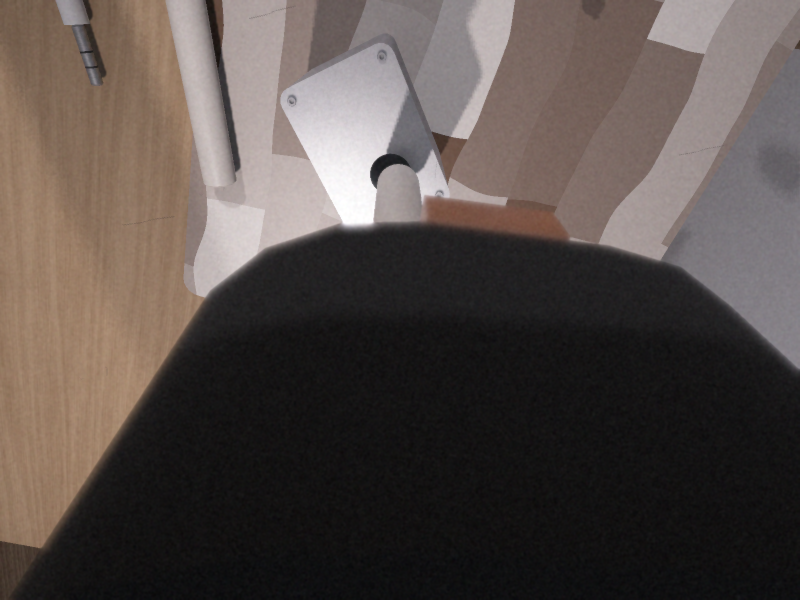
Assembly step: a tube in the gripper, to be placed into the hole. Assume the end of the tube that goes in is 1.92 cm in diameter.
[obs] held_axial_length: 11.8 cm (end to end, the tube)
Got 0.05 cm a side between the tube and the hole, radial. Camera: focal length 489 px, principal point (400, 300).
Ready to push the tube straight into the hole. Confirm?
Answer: Not yet. Shift the tube 4 mm left. Then slide it straight in.
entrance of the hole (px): (390, 174)
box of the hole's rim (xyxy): [369, 153, 411, 195]
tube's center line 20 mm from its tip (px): (398, 198)
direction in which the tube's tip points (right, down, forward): [-0.01, -0.49, 0.87]
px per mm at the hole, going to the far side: 2.0
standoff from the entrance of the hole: 13 mm
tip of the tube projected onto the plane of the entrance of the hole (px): (398, 175)
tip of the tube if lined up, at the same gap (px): (390, 183)
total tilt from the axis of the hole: 2°
